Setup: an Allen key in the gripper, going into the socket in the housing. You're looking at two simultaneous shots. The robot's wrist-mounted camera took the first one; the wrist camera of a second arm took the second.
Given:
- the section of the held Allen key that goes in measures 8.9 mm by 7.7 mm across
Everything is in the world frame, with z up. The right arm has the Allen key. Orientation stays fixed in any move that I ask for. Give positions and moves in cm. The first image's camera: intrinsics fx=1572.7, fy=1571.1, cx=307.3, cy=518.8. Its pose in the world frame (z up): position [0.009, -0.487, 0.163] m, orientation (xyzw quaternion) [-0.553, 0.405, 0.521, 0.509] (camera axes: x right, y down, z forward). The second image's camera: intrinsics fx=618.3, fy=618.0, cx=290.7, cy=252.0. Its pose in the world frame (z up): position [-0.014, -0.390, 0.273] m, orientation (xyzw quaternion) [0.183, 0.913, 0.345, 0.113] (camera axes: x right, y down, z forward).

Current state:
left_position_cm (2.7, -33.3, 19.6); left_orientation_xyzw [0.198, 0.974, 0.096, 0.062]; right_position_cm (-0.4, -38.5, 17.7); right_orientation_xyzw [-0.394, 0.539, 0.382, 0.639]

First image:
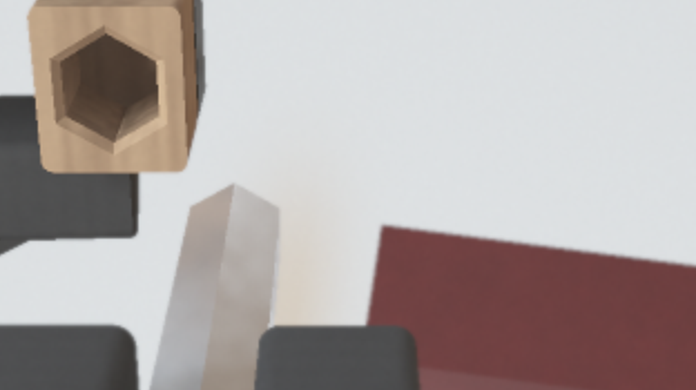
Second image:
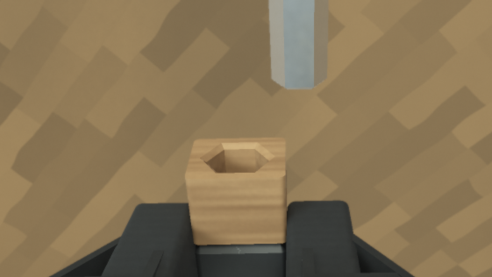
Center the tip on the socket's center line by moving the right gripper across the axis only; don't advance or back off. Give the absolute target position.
(0.3, -39.0, 18.9)
